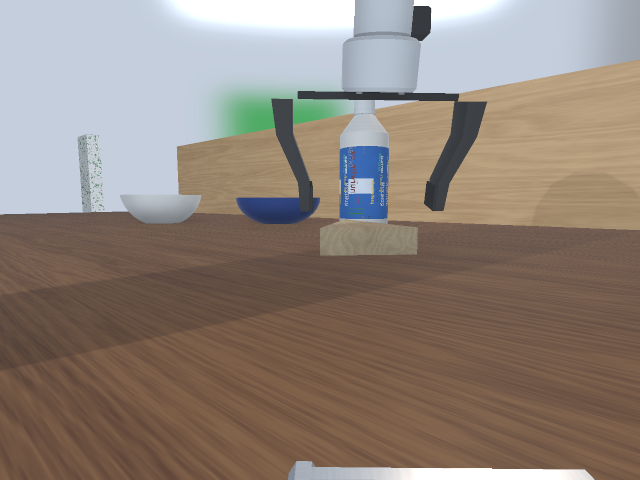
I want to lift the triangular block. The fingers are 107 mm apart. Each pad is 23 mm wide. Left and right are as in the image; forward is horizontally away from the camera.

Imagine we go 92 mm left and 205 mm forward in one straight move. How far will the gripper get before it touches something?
About 138 mm
